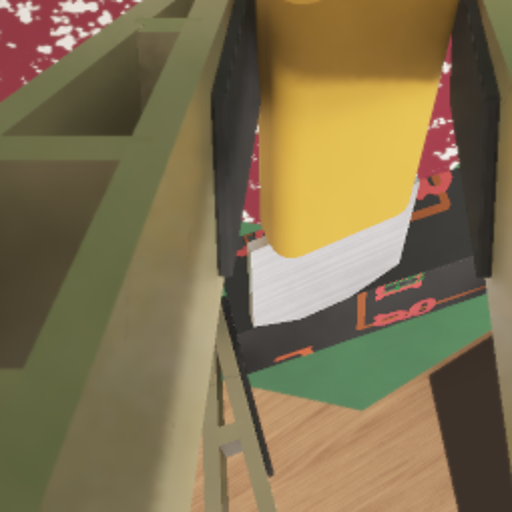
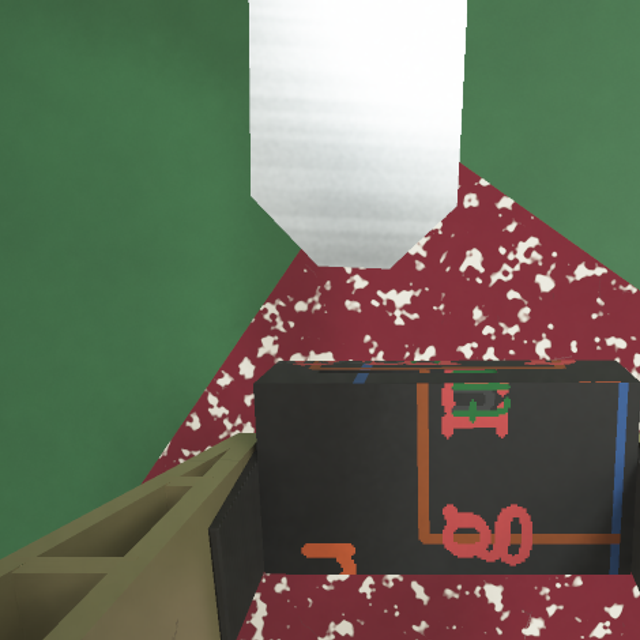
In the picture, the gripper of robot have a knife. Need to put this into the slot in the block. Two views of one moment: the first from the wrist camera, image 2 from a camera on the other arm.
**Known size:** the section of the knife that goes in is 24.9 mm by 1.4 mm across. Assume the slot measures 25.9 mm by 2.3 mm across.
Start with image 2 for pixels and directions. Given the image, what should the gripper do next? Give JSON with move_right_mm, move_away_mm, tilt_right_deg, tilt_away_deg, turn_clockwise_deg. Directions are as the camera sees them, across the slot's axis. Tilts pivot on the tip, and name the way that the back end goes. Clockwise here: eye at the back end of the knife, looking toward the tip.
{"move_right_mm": 6.9, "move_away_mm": 12.0, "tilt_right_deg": -3, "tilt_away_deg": 0, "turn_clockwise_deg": 6}
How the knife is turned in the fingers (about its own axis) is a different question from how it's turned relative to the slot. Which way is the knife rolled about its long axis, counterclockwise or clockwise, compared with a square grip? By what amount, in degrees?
Counterclockwise, 25°
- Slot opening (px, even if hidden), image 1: [335, 255]
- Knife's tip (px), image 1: [324, 306]
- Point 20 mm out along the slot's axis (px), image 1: [334, 215]
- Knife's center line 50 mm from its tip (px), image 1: [338, 186]
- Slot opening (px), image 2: [407, 371]
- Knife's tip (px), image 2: [353, 267]
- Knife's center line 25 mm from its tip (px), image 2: [358, 51]
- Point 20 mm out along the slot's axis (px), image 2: [405, 229]
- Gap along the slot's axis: 0.016 m
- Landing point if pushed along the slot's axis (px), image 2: [357, 390]
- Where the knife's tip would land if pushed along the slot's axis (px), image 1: [325, 332]
